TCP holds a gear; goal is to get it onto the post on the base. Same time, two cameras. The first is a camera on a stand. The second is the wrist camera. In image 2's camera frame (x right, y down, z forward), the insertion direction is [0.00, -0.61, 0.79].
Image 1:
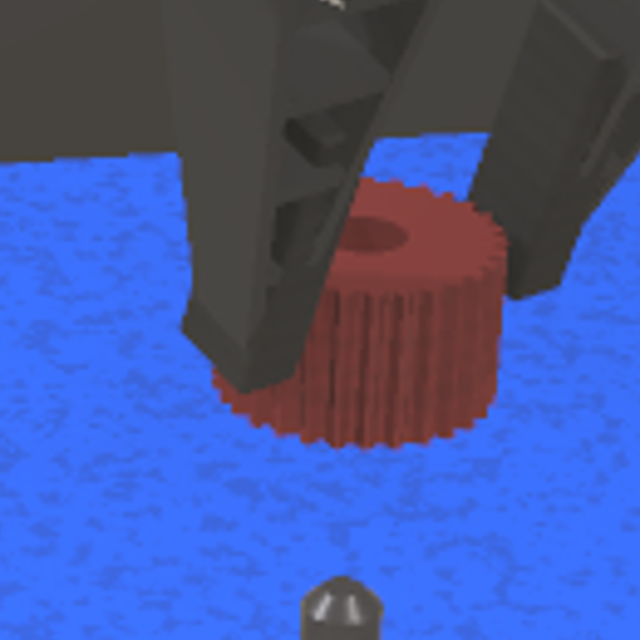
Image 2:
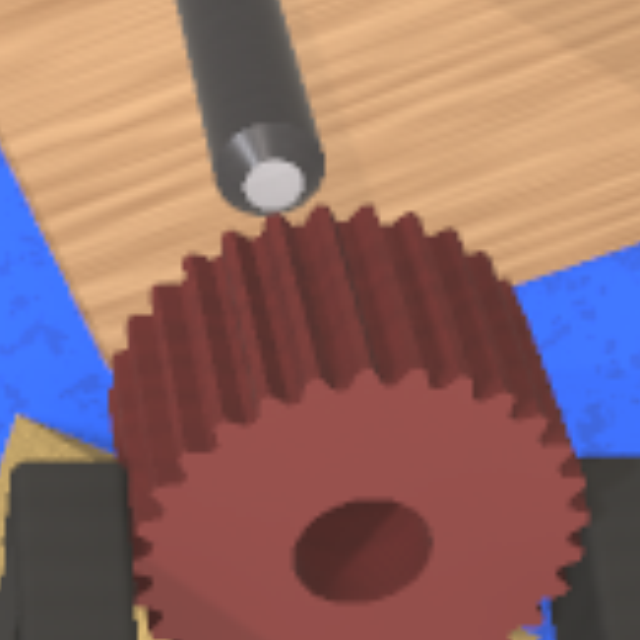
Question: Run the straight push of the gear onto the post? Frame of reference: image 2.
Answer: Yes. It's lined up and straight, so slide it straight on.
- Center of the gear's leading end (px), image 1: [354, 385]
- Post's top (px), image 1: [343, 586]
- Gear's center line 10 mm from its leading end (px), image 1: [361, 280]
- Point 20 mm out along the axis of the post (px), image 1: [354, 383]
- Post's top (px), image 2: [273, 185]
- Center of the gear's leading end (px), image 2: [321, 381]
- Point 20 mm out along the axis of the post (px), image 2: [321, 383]
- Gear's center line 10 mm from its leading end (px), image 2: [349, 498]
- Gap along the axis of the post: 19.8 mm
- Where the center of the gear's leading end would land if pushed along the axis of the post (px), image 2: [273, 185]
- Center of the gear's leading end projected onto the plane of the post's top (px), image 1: [343, 586]

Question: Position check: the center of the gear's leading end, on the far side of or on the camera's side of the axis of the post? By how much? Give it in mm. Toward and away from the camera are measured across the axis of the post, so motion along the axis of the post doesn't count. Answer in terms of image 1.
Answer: 0.0 mm
